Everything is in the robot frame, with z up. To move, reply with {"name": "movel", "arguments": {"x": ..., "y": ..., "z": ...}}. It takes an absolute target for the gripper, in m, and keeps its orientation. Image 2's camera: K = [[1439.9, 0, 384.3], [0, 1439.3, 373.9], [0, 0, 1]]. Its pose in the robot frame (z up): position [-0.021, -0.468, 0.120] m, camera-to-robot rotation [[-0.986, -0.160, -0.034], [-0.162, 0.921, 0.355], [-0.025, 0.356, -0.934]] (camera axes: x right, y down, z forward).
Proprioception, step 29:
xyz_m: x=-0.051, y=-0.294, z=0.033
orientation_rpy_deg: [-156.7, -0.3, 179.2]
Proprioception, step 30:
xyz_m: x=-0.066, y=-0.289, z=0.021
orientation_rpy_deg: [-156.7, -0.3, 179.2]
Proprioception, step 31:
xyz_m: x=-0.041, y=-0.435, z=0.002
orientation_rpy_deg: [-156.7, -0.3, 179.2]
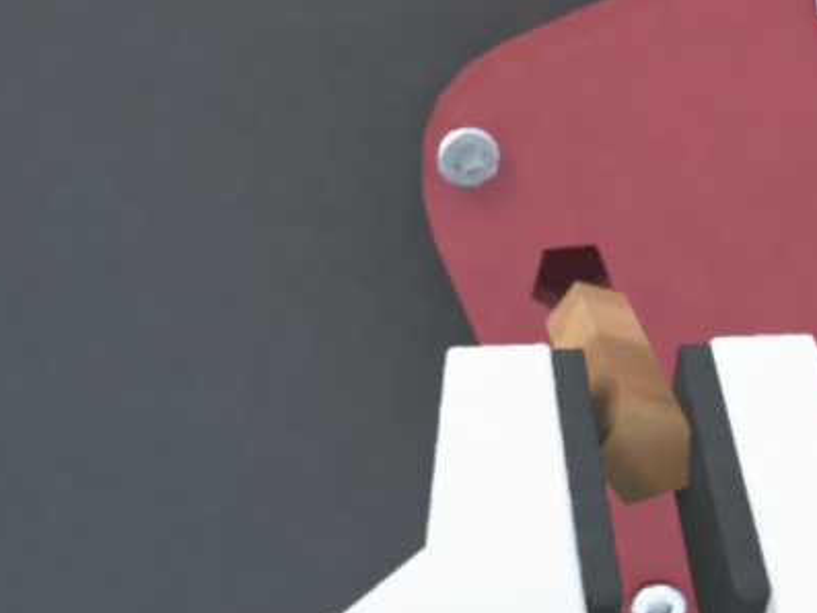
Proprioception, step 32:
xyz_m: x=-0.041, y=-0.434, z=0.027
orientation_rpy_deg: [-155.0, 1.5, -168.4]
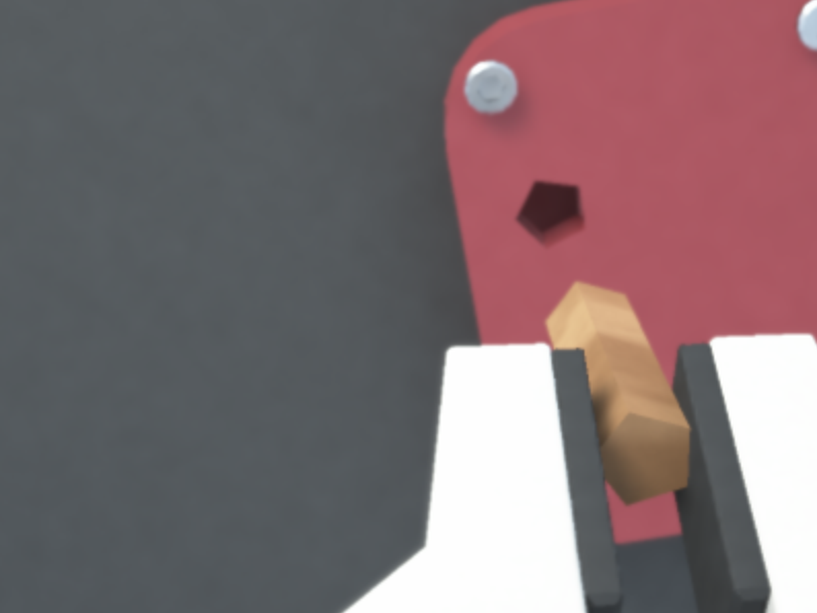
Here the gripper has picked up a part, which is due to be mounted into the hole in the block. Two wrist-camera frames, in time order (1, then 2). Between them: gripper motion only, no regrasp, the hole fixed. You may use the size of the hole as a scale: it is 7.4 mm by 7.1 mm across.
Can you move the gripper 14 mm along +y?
{"name": "movel", "arguments": {"x": -0.041, "y": -0.420, "z": 0.027}}
